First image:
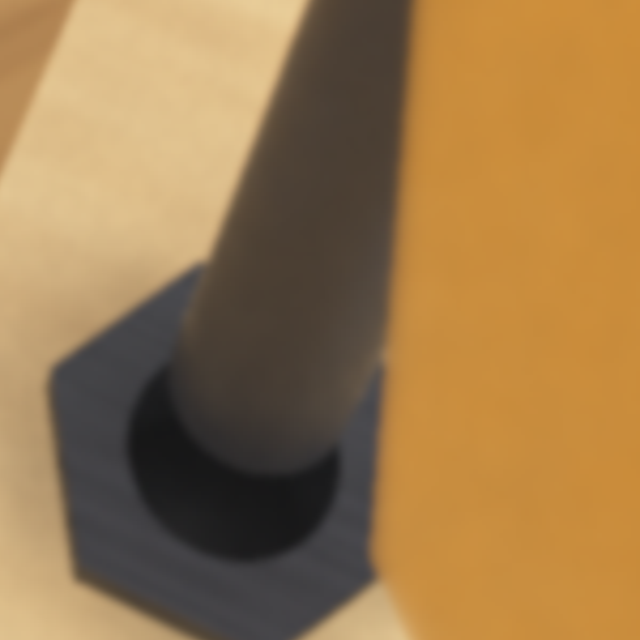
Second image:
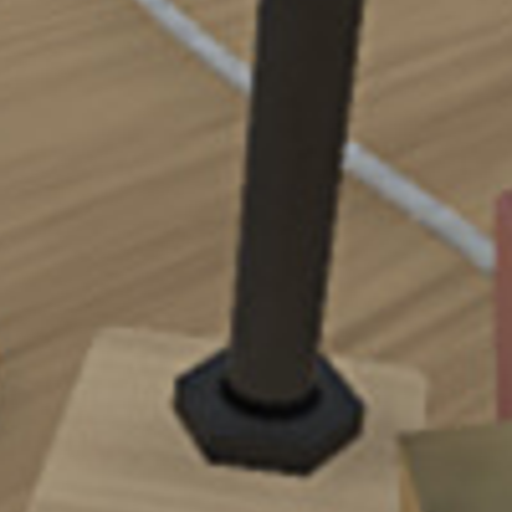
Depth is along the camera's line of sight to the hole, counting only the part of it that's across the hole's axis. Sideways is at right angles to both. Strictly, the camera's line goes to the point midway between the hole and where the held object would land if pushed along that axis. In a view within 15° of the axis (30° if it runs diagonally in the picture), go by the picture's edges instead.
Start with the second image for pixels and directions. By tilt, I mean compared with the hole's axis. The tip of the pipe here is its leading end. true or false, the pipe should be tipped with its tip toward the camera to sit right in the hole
true

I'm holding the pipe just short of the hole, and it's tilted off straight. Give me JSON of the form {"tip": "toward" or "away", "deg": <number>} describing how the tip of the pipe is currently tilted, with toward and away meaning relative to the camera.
{"tip": "away", "deg": 7.3}

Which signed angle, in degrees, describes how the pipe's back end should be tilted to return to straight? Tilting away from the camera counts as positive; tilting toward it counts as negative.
+7.3°

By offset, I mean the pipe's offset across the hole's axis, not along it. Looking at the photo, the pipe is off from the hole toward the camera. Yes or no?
Yes

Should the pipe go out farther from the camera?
Yes

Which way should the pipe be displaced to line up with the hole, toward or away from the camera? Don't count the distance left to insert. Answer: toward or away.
away
